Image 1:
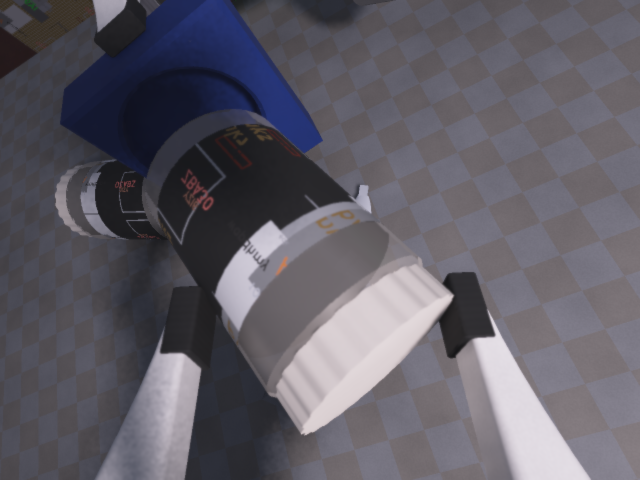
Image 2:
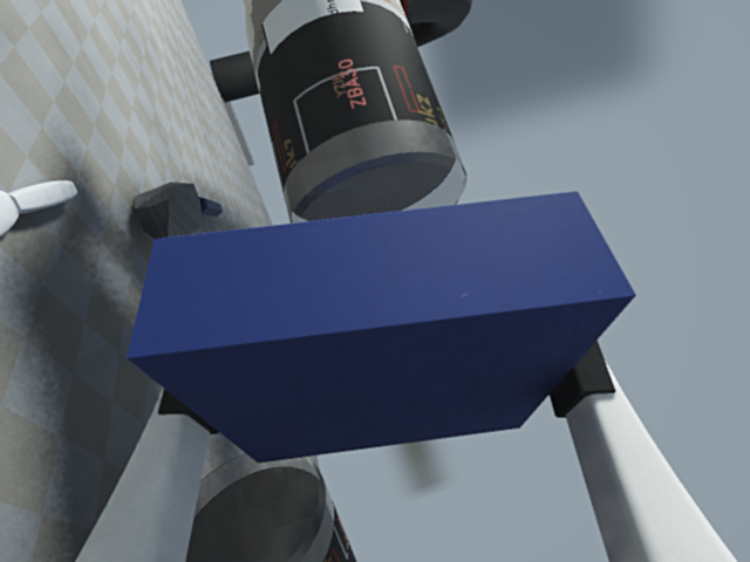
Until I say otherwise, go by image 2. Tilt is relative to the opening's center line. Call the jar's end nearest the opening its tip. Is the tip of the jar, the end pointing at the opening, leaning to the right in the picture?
Yes
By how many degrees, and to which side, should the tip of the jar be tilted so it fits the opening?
7° to the left
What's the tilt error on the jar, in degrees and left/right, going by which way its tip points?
7° right
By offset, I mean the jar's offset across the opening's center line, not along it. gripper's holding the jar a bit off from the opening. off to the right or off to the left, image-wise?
to the right
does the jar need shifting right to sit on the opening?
no
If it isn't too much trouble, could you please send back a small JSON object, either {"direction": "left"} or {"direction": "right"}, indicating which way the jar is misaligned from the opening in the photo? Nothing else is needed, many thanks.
{"direction": "right"}
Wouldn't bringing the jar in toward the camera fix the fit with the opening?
No
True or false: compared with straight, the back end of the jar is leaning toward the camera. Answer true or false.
true
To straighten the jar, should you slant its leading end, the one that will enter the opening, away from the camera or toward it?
toward
